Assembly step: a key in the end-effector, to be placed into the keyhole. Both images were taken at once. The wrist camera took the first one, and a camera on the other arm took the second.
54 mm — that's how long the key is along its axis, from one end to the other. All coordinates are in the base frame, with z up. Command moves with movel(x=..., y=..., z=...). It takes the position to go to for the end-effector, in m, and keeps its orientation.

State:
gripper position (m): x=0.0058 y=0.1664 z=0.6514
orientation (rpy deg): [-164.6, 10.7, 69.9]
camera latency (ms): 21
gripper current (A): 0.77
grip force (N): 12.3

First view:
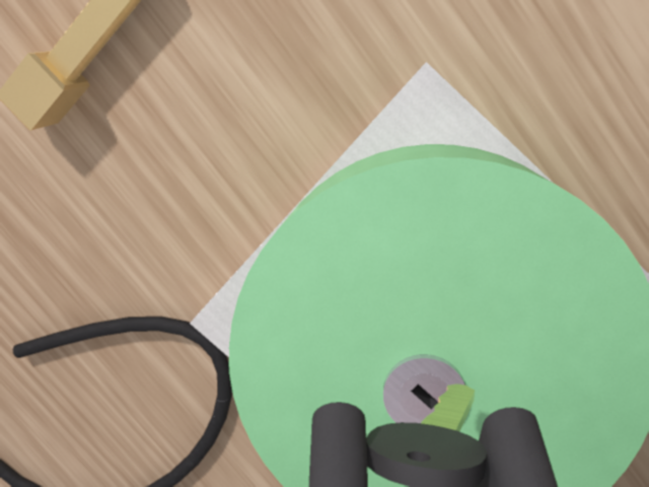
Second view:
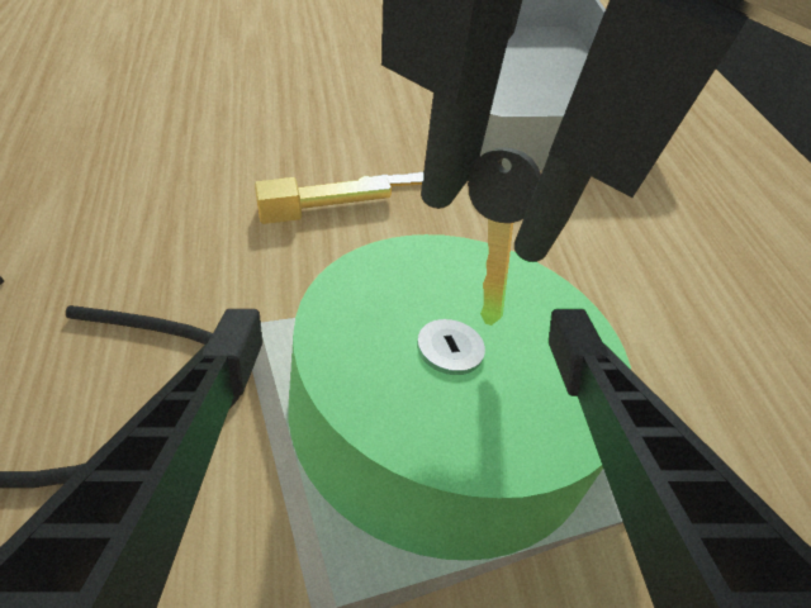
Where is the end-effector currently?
x=0.0058 y=0.1664 z=0.6514
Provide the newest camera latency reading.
21 ms
